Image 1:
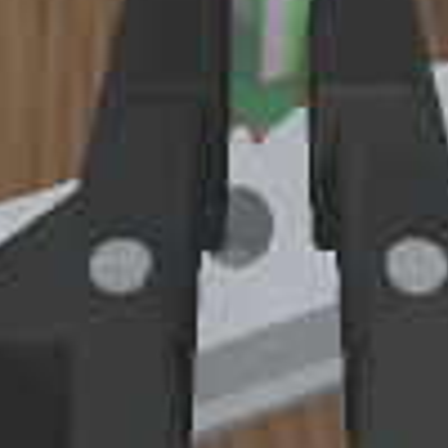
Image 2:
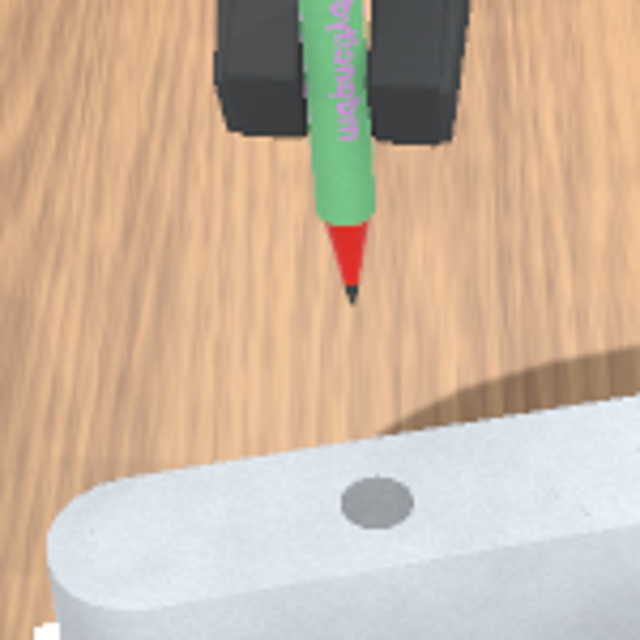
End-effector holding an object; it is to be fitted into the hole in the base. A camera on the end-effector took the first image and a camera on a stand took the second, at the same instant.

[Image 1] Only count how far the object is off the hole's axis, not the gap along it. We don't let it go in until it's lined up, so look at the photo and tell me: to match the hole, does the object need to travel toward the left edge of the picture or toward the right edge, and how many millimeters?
Toward the left edge, 3 mm

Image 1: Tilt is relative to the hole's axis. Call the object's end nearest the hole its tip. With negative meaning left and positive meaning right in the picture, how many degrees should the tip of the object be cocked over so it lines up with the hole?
2°

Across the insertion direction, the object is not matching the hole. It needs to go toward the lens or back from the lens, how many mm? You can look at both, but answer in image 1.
Back from the lens, 1 mm.

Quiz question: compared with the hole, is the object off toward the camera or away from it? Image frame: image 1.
Toward it
